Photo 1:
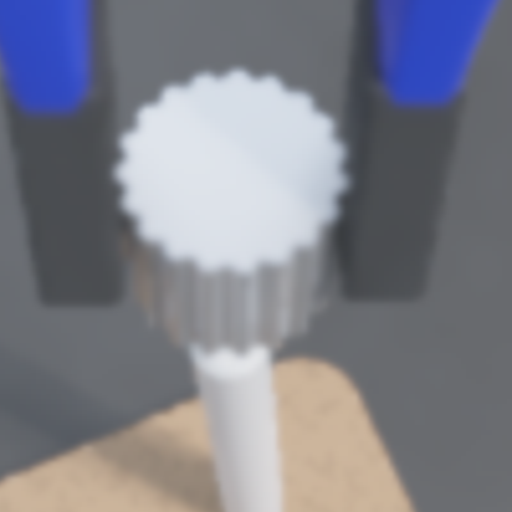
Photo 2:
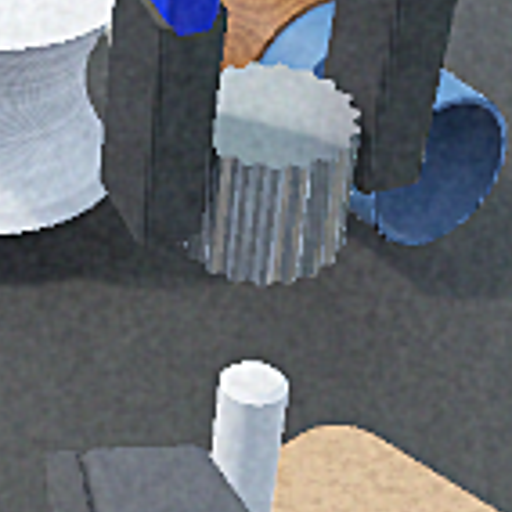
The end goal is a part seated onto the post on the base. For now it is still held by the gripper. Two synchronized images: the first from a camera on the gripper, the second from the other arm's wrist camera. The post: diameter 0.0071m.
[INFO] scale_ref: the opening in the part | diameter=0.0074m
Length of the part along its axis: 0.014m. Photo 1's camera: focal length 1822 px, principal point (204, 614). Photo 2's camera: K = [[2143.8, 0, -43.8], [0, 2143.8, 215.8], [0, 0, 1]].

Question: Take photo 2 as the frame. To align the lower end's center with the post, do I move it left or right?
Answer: right

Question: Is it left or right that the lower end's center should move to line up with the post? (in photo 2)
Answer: right

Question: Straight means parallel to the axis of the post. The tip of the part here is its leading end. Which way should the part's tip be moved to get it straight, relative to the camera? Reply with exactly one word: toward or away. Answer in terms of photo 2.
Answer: toward

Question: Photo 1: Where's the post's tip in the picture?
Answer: (228, 337)

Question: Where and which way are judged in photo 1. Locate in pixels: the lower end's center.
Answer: (231, 265)

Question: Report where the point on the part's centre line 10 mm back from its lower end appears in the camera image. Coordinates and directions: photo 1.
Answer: (231, 201)

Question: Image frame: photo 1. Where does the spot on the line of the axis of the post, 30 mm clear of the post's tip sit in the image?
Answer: (207, 195)

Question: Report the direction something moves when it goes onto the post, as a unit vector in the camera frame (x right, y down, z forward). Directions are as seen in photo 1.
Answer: [0.07, 0.21, 0.98]

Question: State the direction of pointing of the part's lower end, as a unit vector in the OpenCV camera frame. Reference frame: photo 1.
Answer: [0.01, 0.31, 0.95]

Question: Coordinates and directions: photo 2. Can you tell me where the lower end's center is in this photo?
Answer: (258, 230)

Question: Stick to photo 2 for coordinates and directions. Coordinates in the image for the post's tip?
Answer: (254, 377)

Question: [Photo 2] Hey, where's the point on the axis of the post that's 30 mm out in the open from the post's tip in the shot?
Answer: (284, 128)

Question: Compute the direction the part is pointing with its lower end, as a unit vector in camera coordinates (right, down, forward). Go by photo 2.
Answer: [0.00, 0.77, 0.64]

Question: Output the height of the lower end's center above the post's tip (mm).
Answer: 18 mm

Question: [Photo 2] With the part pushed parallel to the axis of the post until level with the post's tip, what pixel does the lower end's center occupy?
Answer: (241, 375)

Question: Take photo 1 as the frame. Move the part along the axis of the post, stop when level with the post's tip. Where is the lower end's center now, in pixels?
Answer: (241, 344)
